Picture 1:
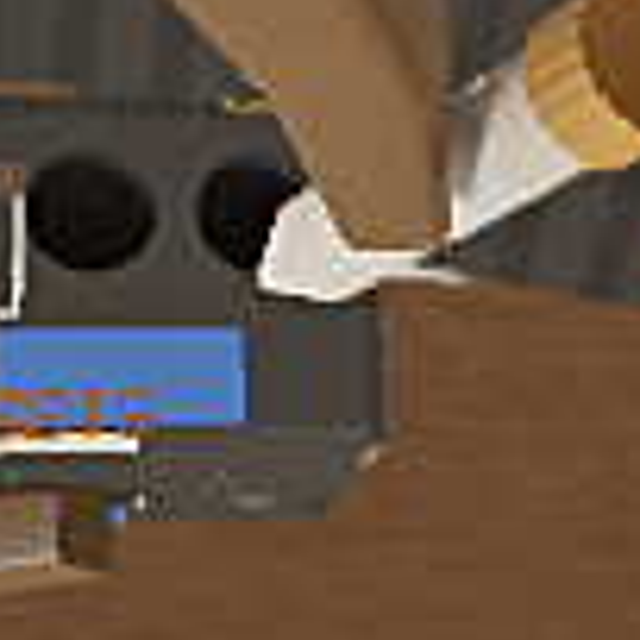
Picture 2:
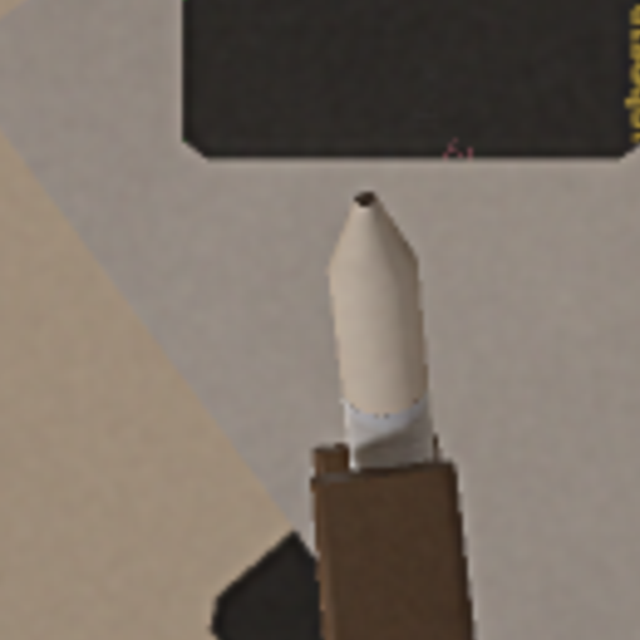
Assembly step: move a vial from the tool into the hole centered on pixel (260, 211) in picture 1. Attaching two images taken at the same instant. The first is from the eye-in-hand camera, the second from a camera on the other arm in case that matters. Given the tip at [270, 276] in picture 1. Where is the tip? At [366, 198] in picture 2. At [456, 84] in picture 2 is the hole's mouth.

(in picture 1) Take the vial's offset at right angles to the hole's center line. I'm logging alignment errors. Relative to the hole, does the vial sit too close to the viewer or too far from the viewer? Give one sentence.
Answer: It sits too close to the viewer.
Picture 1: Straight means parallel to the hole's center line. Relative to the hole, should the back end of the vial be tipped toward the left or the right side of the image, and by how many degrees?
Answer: Toward the left side, 22 degrees
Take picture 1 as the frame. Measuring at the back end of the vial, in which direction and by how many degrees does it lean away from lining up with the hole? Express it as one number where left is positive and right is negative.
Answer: -22°
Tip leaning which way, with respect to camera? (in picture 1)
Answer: Toward the camera.
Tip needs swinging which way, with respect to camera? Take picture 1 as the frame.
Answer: Away from the camera.
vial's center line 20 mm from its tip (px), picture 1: [408, 196]
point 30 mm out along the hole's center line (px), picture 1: [298, 98]
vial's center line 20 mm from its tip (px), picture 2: [382, 360]
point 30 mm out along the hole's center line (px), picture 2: [456, 396]
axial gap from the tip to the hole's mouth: 10.9 mm
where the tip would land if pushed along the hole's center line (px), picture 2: [366, 85]
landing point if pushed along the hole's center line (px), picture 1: [258, 308]
